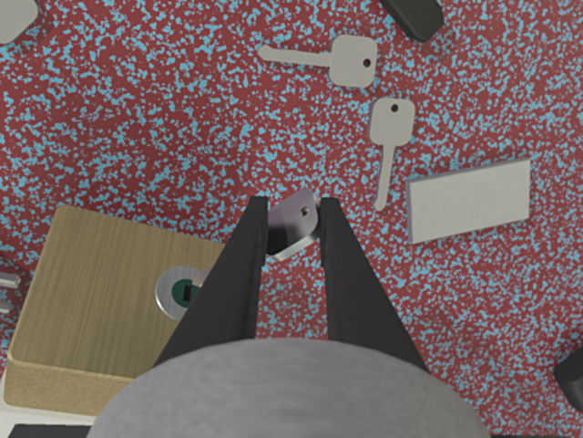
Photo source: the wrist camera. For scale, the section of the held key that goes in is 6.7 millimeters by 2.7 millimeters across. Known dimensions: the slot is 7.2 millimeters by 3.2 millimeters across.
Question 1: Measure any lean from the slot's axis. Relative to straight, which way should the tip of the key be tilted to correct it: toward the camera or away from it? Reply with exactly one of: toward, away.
away
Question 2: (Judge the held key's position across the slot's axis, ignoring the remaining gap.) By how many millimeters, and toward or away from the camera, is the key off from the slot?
2 mm toward the camera.
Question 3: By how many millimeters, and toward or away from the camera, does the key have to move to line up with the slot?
2 mm away from the camera.
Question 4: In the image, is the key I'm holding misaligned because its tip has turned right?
No
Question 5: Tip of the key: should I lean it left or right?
Right.
